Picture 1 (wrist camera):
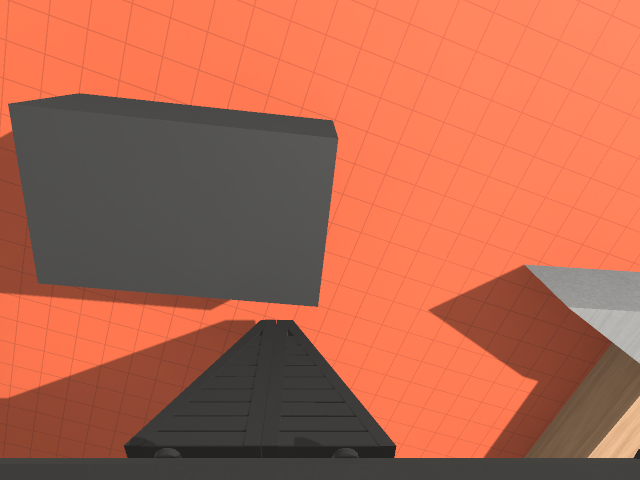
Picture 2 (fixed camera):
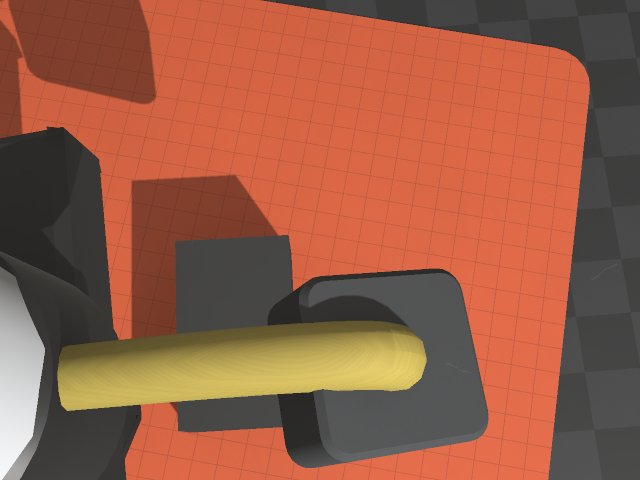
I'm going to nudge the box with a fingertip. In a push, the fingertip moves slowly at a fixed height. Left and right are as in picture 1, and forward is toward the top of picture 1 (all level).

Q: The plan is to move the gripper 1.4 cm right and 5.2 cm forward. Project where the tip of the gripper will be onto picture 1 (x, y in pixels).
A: (323, 175)

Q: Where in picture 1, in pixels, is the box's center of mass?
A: (194, 196)

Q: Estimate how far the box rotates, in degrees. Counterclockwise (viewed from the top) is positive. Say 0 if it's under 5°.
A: 44

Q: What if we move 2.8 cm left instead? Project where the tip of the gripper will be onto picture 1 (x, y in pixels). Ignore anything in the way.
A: (187, 343)

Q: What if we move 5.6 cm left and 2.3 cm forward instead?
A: (75, 276)

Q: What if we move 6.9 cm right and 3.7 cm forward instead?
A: (526, 227)
